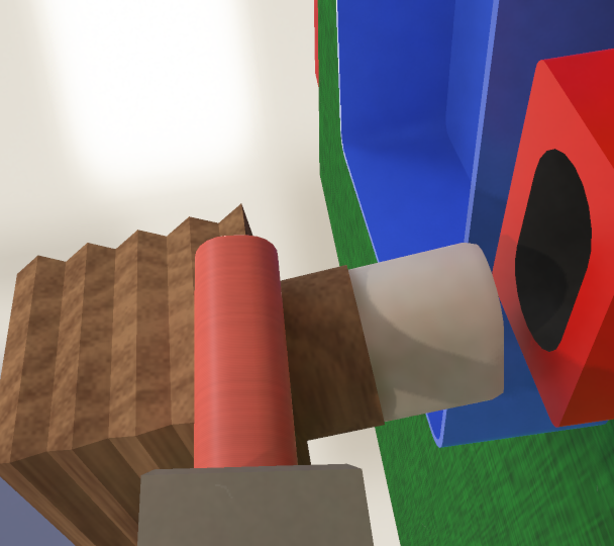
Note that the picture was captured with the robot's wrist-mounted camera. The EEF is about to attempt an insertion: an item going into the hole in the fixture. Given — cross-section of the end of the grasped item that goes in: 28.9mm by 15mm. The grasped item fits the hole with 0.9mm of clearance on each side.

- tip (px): (488, 321)
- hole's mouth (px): (548, 256)
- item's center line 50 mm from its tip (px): (164, 393)
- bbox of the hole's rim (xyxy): [515, 148, 591, 351]
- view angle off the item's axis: 81°
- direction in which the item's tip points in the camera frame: [0.96, -0.23, -0.14]
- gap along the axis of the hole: 5.0 mm
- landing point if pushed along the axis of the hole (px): (522, 316)
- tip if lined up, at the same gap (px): (508, 261)
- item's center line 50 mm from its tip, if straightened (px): (152, 371)
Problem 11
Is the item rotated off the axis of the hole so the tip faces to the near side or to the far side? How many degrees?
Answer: near side, 7°
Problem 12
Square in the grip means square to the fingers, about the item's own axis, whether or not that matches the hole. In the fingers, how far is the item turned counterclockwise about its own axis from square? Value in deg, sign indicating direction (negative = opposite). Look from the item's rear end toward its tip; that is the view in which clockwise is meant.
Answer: 2
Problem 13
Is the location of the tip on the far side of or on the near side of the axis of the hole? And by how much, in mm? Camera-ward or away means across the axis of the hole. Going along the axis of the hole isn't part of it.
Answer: far side, 13.6 mm
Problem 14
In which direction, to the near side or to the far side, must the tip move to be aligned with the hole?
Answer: near side
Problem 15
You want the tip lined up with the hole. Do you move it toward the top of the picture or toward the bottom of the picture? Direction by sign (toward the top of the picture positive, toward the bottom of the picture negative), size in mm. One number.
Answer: 7.7
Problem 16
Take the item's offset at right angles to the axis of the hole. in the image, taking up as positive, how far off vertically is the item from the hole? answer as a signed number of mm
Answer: -7.7 mm
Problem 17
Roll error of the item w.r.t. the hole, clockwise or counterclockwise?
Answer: counterclockwise
